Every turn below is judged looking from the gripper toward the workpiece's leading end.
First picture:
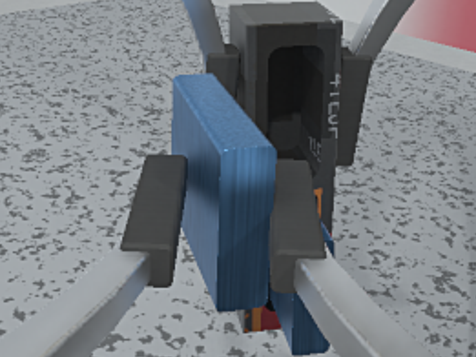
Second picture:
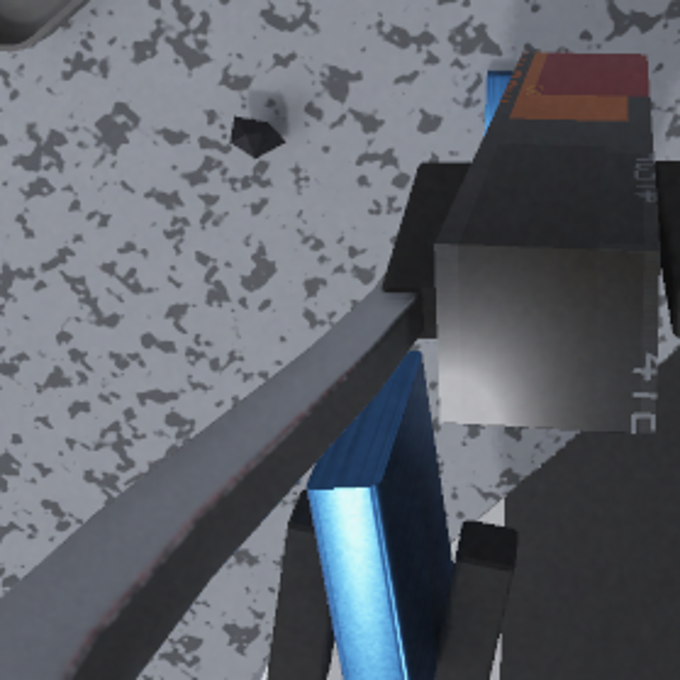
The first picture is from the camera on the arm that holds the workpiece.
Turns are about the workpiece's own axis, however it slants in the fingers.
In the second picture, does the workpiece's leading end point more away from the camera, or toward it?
Toward
